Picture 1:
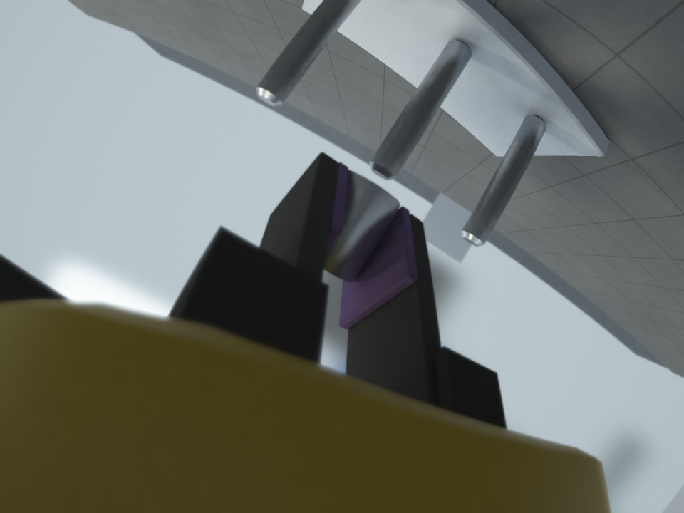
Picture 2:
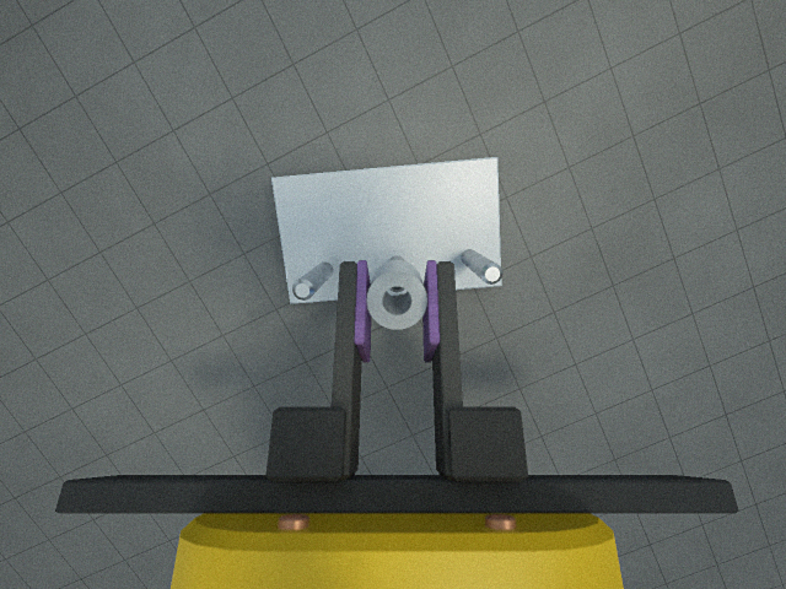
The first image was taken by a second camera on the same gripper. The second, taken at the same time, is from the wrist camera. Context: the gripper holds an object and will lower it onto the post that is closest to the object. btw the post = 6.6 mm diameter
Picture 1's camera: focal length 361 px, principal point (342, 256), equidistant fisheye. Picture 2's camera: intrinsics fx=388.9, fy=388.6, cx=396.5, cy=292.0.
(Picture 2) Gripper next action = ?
It's lined up and straight, so slide it straight on.
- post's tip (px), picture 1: (379, 174)
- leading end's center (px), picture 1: (371, 186)
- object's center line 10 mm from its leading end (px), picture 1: (347, 226)
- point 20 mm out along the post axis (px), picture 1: (329, 253)
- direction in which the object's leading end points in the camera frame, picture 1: [0.53, -0.84, -0.07]
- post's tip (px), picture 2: (397, 282)
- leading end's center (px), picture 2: (397, 284)
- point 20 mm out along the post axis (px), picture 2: (397, 298)
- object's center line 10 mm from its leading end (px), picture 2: (397, 292)
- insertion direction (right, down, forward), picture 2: [0.00, -0.22, 0.98]
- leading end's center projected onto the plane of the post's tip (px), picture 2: (397, 282)
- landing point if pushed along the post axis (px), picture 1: (379, 174)
